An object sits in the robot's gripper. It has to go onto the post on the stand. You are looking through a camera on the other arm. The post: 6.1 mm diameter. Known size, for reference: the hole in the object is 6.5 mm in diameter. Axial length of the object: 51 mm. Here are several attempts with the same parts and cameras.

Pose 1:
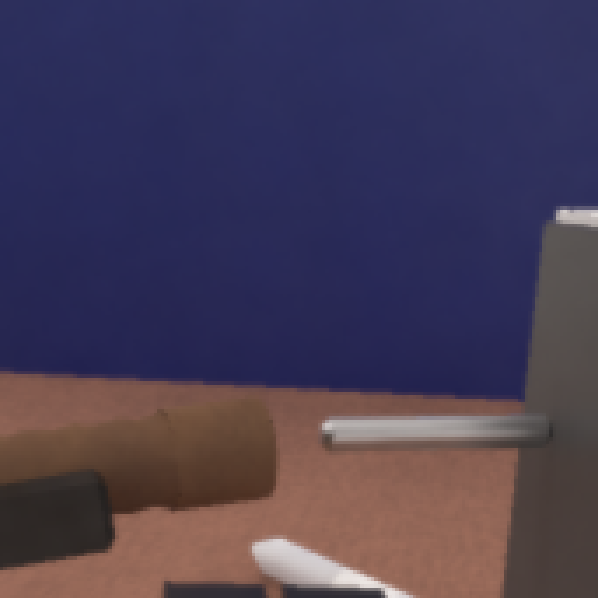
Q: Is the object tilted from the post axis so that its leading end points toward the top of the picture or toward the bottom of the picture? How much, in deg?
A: 6 degrees up
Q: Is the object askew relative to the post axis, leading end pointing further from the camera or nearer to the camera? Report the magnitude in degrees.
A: 6 degrees further
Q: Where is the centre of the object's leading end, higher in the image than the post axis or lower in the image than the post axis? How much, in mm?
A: 2 mm lower
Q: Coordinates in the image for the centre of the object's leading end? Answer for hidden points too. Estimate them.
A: (262, 447)
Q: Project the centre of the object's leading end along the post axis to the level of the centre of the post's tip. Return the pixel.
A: (332, 446)

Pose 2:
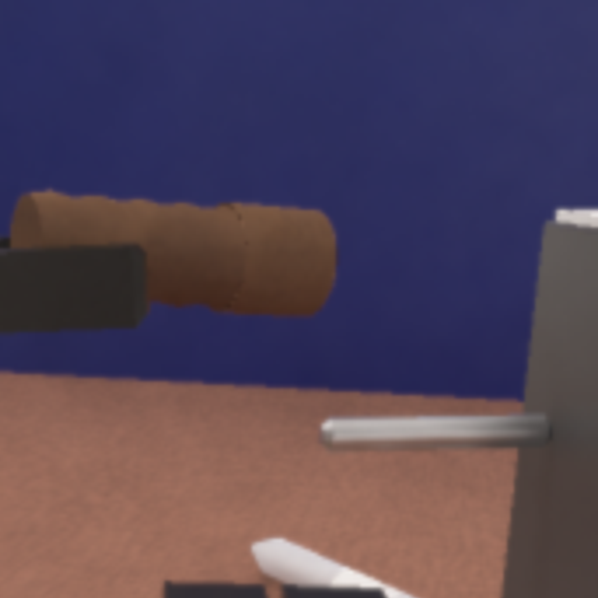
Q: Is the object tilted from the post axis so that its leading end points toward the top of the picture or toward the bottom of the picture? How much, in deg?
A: 2 degrees down
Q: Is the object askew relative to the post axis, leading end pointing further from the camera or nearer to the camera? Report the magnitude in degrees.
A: 18 degrees further
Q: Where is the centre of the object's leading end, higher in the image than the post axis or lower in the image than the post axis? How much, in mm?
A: 29 mm higher
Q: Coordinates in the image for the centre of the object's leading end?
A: (310, 264)
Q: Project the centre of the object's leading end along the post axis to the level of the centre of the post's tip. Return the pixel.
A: (329, 264)
